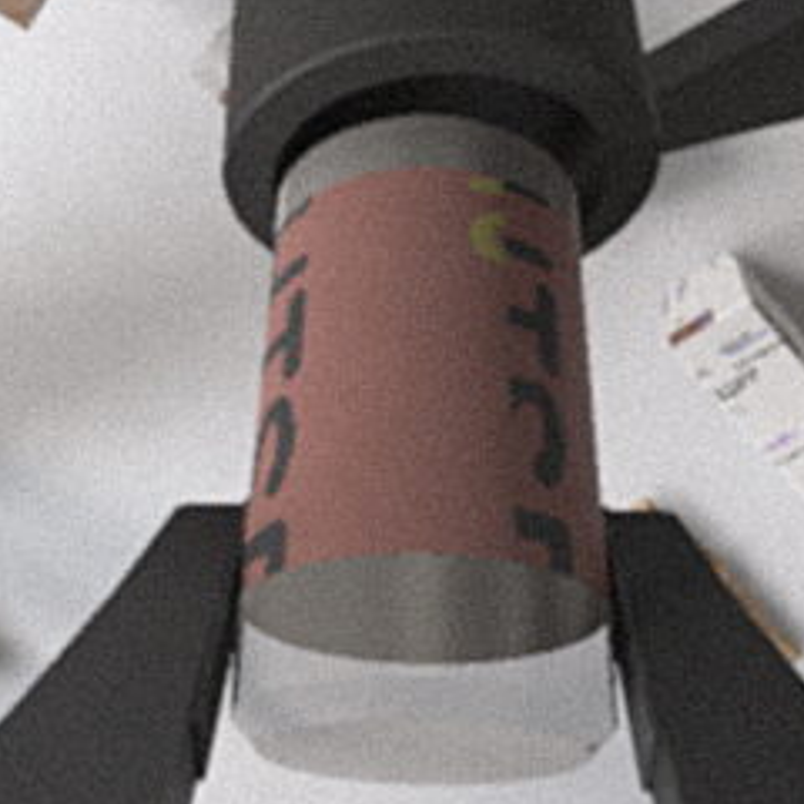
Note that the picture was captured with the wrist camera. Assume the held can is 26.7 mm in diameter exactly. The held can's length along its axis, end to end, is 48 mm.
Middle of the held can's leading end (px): (427, 199)
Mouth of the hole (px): (440, 187)
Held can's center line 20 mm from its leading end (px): (425, 395)
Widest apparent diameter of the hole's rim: 338 px
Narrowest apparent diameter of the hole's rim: 202 px
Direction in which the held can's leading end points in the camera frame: [0.03, -0.84, 0.54]
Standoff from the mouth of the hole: 0.0014 m
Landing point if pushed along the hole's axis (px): (426, 186)
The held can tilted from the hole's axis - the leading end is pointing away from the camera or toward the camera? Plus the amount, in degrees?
Away, 2°
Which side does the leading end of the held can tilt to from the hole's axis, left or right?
Right
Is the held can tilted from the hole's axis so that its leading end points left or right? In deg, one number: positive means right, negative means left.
3
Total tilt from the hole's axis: 3°
